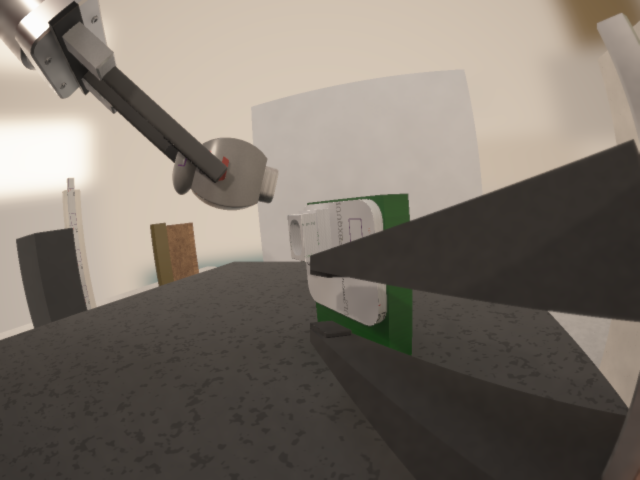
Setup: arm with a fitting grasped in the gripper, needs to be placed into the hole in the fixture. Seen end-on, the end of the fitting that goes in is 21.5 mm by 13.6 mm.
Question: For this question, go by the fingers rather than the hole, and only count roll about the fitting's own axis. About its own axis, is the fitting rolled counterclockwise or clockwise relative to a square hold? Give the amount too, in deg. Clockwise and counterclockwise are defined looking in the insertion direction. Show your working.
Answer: Across its tip, its midline runs from (270, 202) to (277, 170)
Square in the fingers, that would run from (270, 202) to (277, 170)
So it's rolled about 0°
Final answer: 0°
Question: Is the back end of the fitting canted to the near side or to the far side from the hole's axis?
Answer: far side
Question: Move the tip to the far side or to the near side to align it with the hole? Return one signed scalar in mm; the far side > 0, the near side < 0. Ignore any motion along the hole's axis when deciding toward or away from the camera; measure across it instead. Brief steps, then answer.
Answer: Tip at (273, 186), hole at (295, 237)
Gap along the axis ≈ 13.7 mm
Pushed straight in, it lands at (294, 185)
Its miss has a component of 3.4 px to the near side
Scale that way ≈ 0.67 px/mm
Offset = 3.4 / 0.67 = 5.1 mm
Final answer: 5.1
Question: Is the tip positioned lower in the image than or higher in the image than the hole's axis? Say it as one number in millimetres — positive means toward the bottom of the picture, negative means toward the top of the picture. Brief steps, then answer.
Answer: Tip at (273, 186), hole at (295, 237)
Gap along the axis ≈ 13.7 mm
Pushed straight in, it lands at (294, 185)
Its miss has a component of 52.4 px toward the top of the picture
Scale that way ≈ 1.59 px/mm
Offset = 52.4 / 1.59 = 33.0 mm
Final answer: -33.0
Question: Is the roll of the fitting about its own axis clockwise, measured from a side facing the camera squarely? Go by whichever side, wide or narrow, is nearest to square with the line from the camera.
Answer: no
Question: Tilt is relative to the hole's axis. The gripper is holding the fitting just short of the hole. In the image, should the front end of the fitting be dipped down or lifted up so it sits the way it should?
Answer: up
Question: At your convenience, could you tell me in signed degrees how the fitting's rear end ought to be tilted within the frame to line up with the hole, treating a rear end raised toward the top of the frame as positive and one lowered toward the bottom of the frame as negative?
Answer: -18°
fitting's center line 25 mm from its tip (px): (233, 176)
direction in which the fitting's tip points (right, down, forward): [0.91, 0.18, 0.37]
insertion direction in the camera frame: [0.86, -0.13, 0.49]
